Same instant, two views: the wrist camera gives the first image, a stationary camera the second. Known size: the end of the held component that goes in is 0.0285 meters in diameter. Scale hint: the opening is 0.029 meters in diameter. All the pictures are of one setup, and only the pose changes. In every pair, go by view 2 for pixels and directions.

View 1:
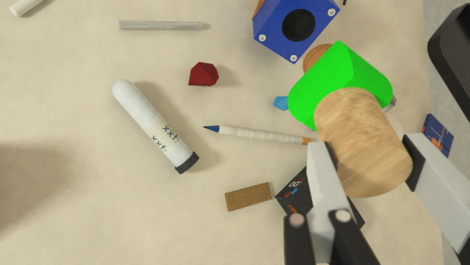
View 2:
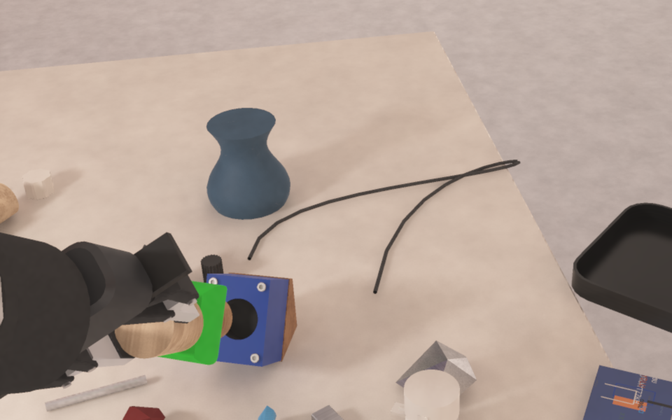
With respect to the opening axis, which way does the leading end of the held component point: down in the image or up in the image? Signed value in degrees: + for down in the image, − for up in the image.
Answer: 0
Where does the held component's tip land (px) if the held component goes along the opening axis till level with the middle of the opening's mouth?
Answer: (246, 313)
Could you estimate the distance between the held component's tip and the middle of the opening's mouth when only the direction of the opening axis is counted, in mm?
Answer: 70 mm

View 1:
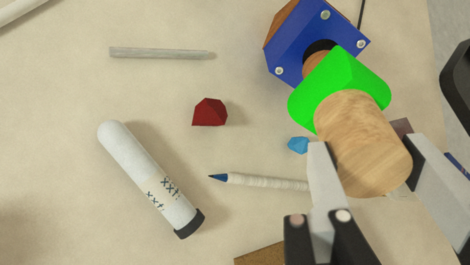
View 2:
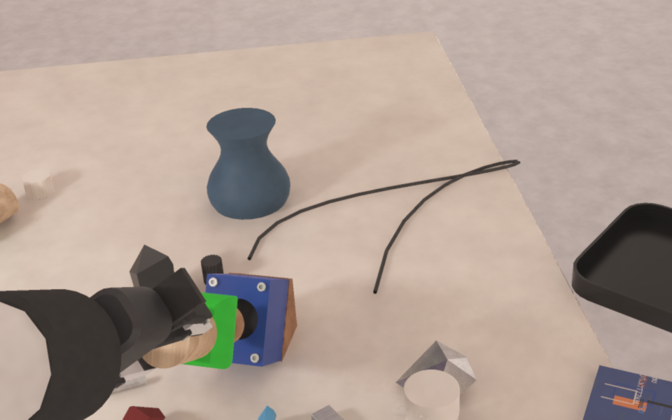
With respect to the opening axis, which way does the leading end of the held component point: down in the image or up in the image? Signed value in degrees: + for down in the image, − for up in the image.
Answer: -2
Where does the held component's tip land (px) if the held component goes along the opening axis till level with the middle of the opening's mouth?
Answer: (233, 322)
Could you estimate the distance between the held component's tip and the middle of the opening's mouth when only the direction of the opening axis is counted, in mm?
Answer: 18 mm

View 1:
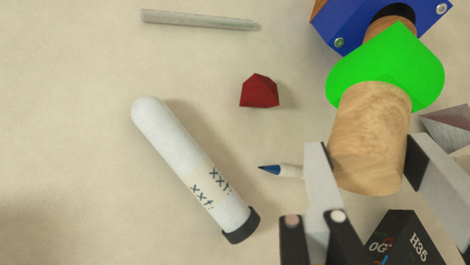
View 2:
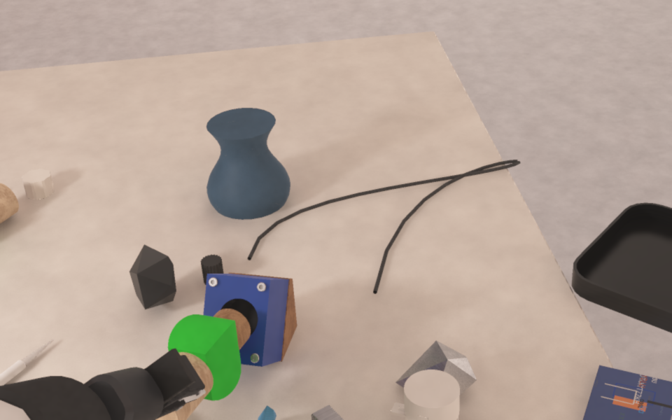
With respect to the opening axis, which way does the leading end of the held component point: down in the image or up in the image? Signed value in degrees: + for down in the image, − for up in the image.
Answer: -27
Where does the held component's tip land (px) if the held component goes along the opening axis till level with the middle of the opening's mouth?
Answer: (236, 324)
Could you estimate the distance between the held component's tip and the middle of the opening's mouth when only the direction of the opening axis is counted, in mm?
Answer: 7 mm
